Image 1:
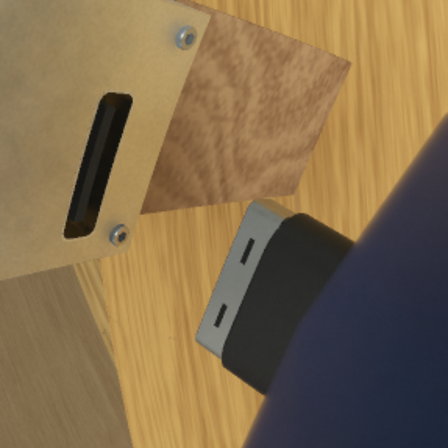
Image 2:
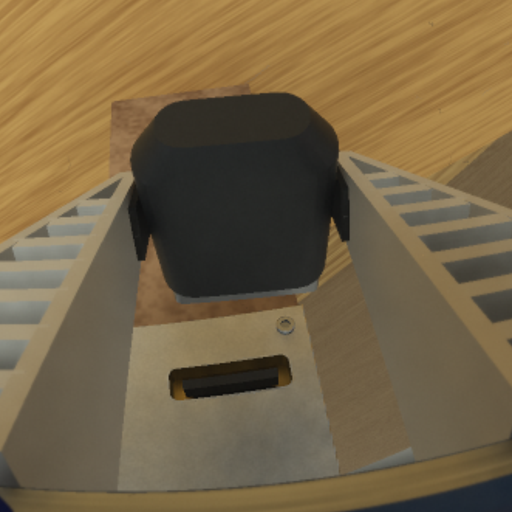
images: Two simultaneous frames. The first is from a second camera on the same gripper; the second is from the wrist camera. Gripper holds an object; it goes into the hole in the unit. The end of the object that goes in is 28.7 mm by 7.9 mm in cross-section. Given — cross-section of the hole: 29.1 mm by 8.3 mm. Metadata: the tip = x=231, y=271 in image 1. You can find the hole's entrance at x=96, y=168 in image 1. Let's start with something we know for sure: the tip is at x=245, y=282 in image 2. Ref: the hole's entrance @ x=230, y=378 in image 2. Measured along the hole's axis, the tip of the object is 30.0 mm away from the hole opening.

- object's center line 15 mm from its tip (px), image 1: x=299, y=316
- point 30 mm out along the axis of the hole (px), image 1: x=213, y=247
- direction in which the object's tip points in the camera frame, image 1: [-0.84, -0.49, 0.24]
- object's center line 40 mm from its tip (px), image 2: x=234, y=146
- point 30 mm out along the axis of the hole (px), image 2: x=219, y=326
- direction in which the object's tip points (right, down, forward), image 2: [0.04, 0.72, 0.69]
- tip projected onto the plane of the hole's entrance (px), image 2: x=251, y=341
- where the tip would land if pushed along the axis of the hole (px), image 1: x=120, y=195
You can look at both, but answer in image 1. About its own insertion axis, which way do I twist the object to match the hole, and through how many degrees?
Counterclockwise, through 3 degrees.
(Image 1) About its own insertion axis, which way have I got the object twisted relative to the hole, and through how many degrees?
Clockwise, through 3 degrees.
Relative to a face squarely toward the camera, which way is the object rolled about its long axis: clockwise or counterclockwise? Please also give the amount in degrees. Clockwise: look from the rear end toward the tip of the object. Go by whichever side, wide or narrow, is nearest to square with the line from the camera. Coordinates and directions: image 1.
counterclockwise, 24 deg
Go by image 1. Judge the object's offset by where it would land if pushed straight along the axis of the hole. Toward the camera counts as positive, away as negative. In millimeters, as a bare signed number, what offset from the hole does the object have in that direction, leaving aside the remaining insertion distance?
-10.8
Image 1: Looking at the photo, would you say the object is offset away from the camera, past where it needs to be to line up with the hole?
Yes
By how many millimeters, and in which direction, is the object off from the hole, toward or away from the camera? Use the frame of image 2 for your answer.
9.0 mm away from the camera
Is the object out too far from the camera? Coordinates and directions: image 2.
Yes
